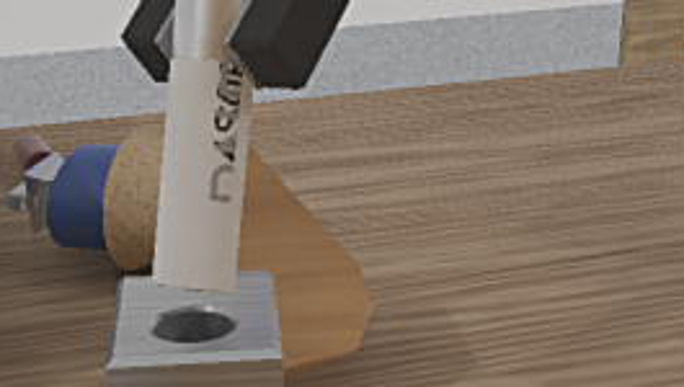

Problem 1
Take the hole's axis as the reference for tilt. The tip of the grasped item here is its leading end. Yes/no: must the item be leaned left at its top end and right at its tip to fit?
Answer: yes
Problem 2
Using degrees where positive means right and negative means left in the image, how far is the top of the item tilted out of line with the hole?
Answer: 10°
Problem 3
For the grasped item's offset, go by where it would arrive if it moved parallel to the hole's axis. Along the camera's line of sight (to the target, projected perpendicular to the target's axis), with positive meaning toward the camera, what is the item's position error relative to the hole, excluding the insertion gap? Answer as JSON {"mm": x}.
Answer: {"mm": 2.5}
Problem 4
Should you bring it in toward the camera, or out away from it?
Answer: Out away from it
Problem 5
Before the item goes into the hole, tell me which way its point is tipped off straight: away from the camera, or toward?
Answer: Toward
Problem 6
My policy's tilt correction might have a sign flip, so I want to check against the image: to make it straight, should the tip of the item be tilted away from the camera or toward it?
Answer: The tip should be tilted away from the camera.
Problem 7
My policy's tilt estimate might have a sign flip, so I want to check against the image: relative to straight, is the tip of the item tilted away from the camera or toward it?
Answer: The tip is tilted toward the camera.
